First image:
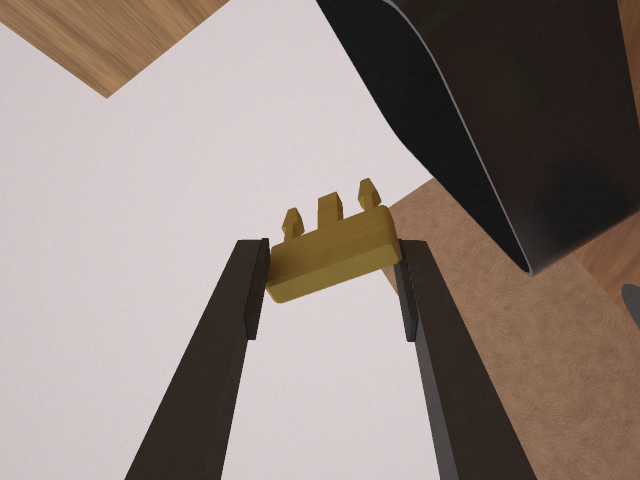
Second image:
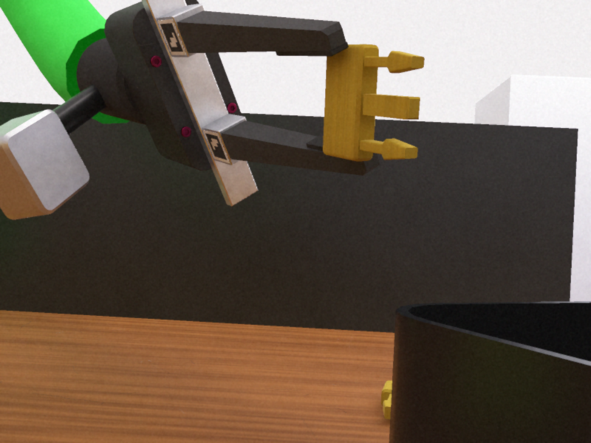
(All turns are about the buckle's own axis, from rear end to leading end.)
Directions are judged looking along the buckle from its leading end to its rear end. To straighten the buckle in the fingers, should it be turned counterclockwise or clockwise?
counterclockwise
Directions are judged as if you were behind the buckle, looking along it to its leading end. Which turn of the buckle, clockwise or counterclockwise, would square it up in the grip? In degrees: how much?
24° clockwise
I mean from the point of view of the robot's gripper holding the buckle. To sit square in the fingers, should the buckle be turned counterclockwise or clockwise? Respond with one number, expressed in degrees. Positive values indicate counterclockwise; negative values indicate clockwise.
-24
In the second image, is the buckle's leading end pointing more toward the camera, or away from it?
toward
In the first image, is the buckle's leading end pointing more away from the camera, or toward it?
away
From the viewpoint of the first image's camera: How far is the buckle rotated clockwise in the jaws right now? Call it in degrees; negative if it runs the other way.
-24
